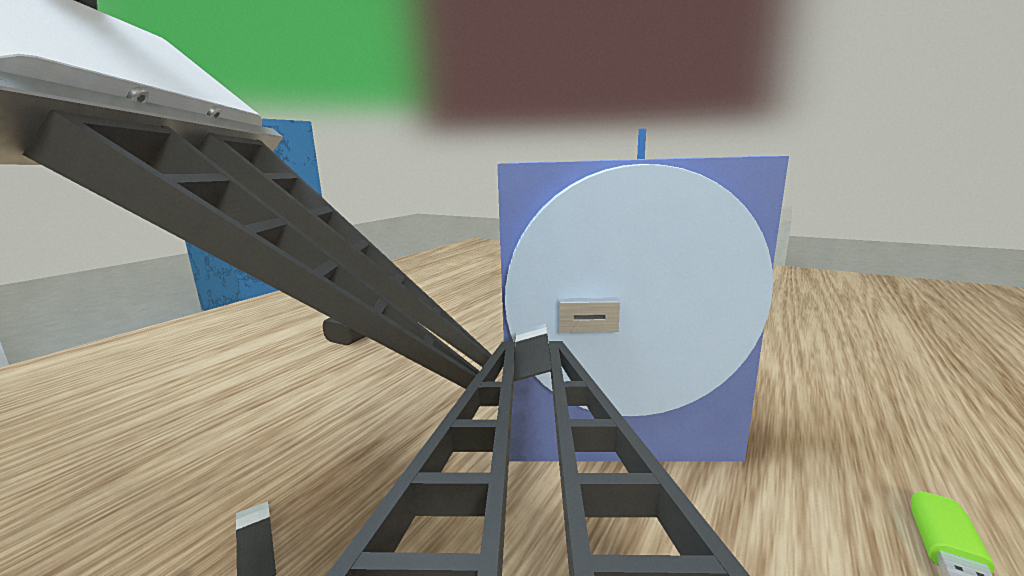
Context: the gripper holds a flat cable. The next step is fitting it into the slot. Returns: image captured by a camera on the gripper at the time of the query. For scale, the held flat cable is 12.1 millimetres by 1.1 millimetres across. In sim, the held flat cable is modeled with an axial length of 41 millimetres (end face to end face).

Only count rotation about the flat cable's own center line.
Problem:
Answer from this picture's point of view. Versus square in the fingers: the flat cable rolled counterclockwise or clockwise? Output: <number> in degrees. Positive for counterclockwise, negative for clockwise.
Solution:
16
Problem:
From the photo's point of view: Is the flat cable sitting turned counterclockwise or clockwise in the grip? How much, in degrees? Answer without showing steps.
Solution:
Counterclockwise, 16°
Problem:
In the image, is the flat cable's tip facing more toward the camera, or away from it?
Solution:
Away
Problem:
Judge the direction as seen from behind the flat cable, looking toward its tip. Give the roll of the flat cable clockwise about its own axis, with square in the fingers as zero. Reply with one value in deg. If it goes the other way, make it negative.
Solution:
-16
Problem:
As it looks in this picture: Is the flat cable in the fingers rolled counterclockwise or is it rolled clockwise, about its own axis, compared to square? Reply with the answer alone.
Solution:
Counterclockwise
